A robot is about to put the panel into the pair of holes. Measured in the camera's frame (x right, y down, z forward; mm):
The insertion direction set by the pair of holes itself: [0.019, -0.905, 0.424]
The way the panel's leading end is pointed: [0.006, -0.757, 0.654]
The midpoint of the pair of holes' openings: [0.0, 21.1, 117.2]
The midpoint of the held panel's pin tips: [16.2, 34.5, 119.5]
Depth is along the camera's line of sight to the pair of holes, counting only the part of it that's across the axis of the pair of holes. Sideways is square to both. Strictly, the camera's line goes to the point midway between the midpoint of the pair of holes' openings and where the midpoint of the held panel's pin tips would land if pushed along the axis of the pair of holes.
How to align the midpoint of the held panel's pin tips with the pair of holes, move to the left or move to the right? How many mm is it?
16 mm left

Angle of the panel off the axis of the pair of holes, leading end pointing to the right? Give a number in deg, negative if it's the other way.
-2

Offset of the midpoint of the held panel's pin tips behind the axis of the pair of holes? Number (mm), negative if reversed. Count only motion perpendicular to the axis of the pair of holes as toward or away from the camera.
9

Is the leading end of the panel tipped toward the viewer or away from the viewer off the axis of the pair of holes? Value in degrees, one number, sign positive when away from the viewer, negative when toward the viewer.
16
